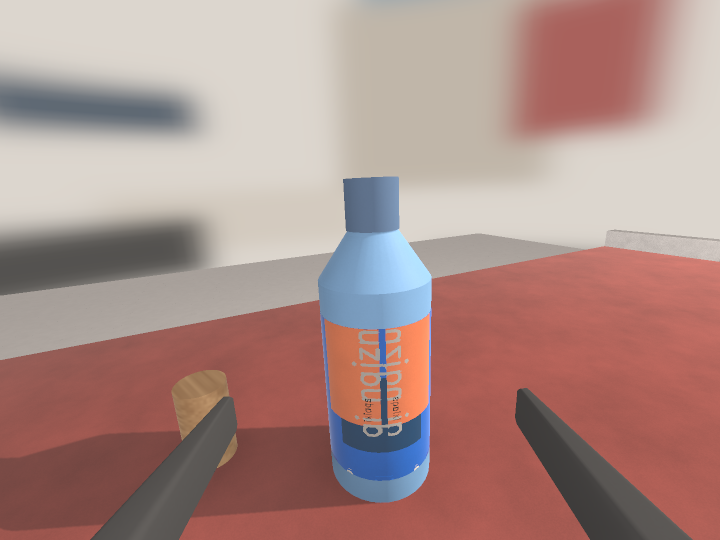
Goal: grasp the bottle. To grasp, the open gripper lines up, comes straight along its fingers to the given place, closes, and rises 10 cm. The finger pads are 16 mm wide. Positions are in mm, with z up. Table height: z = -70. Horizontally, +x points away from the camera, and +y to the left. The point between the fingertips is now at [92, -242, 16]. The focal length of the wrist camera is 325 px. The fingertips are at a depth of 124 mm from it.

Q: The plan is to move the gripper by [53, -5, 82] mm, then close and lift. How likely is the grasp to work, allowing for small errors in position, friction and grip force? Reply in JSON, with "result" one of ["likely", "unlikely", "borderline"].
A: {"result": "unlikely"}
